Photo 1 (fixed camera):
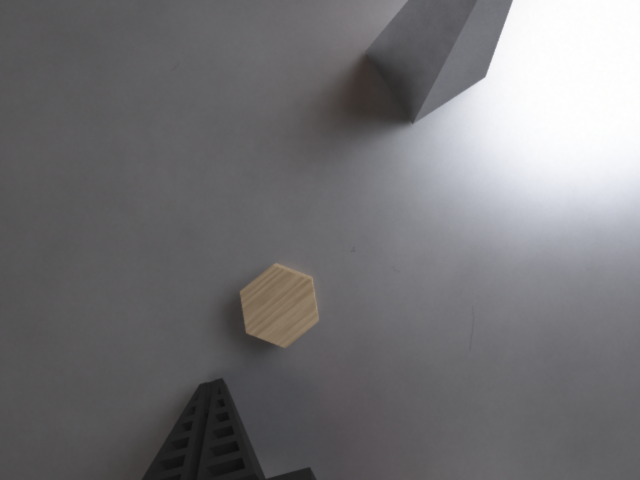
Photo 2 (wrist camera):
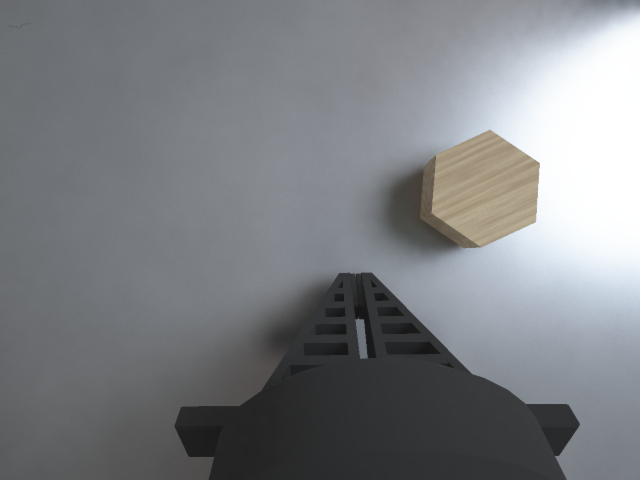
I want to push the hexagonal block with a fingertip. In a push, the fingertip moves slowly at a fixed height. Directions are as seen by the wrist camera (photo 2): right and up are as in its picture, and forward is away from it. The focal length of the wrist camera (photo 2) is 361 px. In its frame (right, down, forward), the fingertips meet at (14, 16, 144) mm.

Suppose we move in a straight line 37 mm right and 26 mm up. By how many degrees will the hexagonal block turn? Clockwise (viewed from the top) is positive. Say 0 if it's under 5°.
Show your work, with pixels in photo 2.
The push goes from (355, 279) to (447, 213).
In photo 2, it goes mostly right.
The center of mass is at (476, 192).
The push's line passes through the center of mass.
Pushing right, through the center of mass, slides it with almost no turn.
Answer: 0
